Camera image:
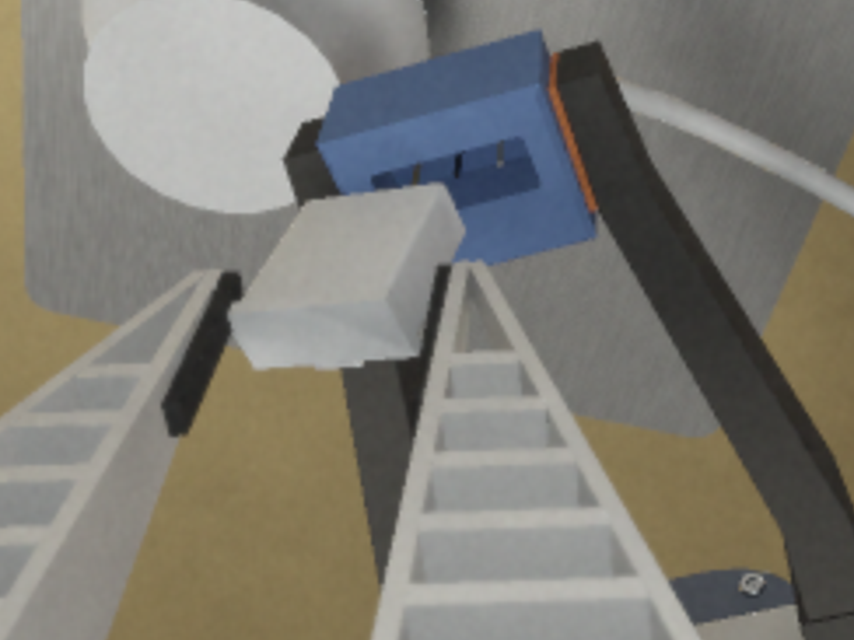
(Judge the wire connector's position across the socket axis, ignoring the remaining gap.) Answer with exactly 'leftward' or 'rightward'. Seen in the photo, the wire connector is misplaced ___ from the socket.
leftward
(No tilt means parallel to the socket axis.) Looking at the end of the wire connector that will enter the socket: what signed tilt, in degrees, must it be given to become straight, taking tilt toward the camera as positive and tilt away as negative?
-7°
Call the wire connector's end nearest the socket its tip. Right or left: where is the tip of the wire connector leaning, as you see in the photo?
right
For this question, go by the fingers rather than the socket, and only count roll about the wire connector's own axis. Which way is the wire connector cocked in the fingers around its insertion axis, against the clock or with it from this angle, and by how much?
Against the clock, 17°
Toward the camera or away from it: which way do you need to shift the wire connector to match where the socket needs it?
Toward
